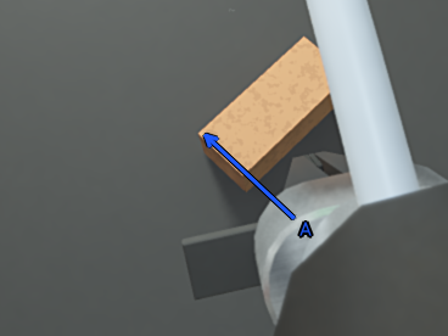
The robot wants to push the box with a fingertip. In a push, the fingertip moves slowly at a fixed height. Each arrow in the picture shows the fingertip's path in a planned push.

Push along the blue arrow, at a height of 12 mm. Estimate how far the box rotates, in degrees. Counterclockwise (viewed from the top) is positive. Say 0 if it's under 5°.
-42
